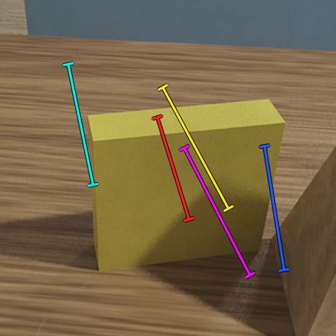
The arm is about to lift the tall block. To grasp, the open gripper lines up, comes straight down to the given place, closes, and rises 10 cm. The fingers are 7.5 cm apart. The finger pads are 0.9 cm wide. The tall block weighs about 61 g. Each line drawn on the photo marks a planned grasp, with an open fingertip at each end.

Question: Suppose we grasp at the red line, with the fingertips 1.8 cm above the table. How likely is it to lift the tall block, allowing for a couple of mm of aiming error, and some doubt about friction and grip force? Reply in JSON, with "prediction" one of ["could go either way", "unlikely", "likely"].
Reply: {"prediction": "unlikely"}
